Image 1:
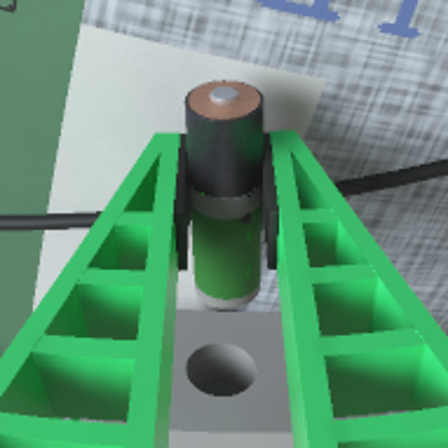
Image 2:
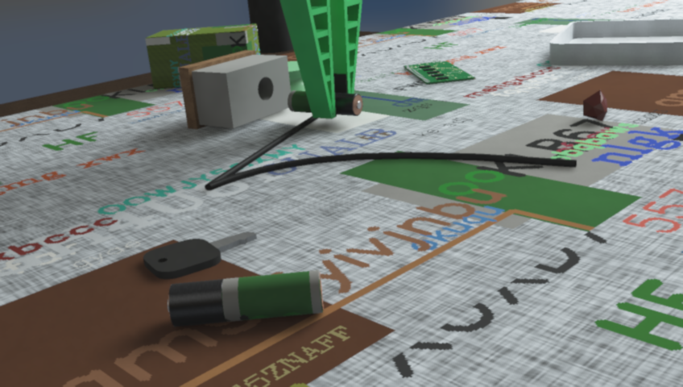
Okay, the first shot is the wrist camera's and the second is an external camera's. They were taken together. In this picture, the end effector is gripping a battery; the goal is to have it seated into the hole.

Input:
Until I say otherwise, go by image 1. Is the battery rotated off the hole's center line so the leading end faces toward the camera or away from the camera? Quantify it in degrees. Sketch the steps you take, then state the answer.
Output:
If it were straight, the battery would be seen about 42° from end-on
It's seen about 42° from end-on
Its back end leans 42 - 42 = 0°
Final answer: 0°
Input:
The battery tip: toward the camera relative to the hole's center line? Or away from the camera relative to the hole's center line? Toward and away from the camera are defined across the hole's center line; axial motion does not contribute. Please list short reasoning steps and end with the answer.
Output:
Image 1: leading end at (227, 286), hole at (221, 369)
Image 2: leading end at (293, 101), hole at (265, 88)
Let g be the gap along the axis, d the offset away from image 1's camera, and s the offset to the right in image 1
s ≈ -0.9 mm
In image 1 it looks 19.0 mm out along the axis: 0.57 g + 0.82 d = 19.0
In image 2 it looks 7.0 mm across the axis (down is positive): 0.99 d + 0.15 s = 7.0
Solving: g = 23.0 mm, d = 7.2 mm
Final answer: away
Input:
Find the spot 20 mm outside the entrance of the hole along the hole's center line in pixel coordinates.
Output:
(227, 319)
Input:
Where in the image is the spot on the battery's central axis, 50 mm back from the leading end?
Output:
(224, 98)
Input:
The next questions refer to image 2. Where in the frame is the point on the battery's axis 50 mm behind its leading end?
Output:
(357, 105)
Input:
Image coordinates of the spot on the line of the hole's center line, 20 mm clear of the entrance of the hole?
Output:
(288, 90)
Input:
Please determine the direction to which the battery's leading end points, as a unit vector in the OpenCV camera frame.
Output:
[-0.87, -0.11, 0.49]
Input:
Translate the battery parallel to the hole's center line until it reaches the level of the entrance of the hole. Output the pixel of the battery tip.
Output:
(267, 99)
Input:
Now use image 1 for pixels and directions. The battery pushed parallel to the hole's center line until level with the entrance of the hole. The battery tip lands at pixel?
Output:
(220, 345)
